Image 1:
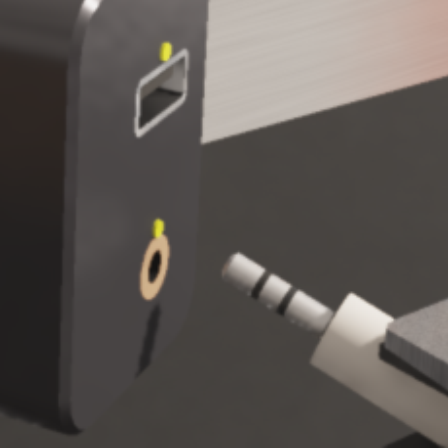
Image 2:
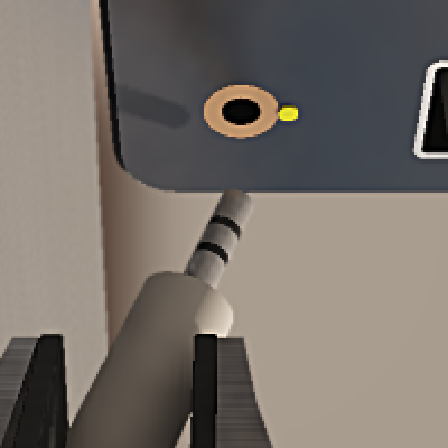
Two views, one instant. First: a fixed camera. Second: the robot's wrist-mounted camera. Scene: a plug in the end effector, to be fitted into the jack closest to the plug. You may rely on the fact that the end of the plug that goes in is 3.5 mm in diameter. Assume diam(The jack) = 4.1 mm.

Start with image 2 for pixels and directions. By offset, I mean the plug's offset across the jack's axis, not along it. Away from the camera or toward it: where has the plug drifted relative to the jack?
Away from it

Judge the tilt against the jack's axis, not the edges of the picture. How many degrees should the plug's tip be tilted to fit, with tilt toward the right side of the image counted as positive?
-21°

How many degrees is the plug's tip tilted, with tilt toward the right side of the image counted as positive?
21°
